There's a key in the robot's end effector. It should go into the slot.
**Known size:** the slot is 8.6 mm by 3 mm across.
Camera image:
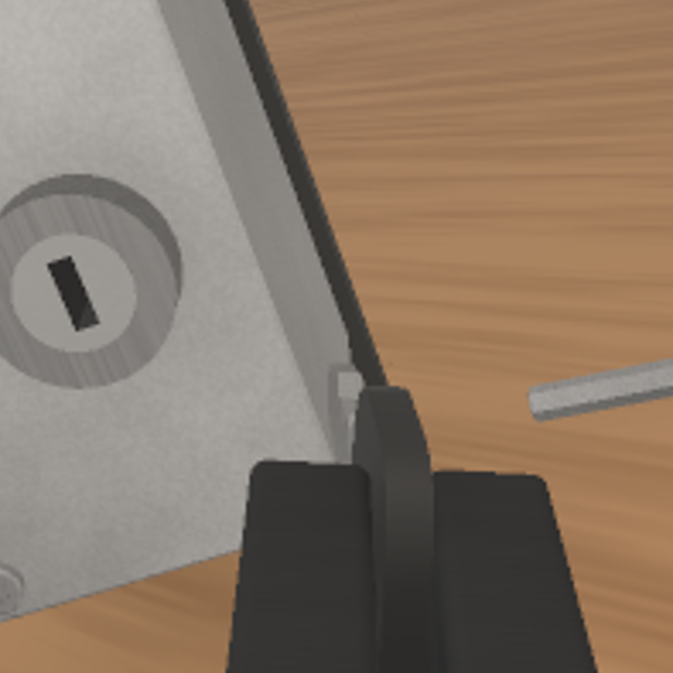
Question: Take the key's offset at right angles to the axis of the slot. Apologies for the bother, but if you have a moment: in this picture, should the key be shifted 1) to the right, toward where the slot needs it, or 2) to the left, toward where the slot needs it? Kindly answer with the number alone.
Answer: 2
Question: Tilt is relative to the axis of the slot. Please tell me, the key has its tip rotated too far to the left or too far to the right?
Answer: Too far to the left.
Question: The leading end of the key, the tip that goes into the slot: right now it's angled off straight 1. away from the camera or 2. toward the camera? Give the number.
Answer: 1
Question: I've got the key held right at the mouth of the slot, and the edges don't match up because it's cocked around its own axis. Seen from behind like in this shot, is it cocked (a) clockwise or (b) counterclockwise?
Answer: a
